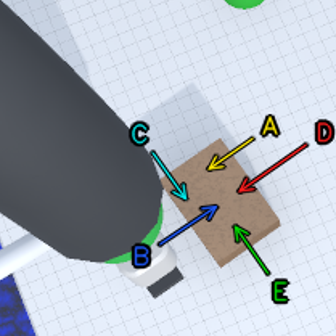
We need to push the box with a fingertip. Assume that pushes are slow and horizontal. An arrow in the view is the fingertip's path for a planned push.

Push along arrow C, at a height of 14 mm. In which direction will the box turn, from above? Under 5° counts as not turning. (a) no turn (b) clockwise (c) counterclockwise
c
